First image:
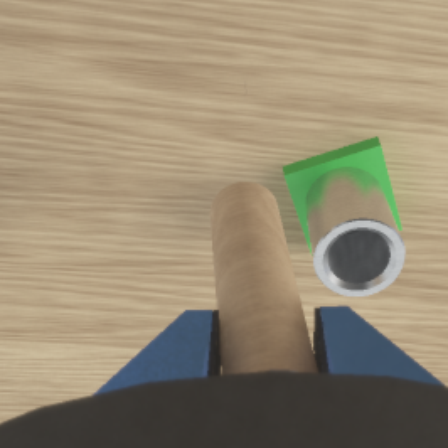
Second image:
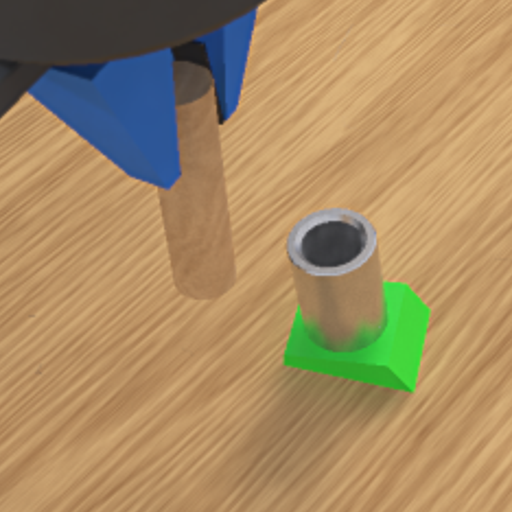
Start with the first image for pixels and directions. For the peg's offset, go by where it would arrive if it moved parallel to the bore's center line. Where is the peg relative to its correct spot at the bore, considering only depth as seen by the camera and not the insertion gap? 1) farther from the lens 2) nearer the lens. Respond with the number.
2

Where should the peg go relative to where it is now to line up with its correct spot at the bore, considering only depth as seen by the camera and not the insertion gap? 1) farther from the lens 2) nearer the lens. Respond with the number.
1

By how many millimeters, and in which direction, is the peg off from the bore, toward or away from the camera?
21 mm toward the camera

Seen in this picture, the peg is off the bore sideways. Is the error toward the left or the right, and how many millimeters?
Toward the left, 25 mm

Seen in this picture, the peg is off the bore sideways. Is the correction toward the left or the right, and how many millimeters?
Toward the right, 25 mm

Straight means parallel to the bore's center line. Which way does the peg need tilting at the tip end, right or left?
Right

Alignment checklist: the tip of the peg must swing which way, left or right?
right

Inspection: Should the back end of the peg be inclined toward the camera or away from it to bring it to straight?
The back end should be inclined 4° toward the camera.
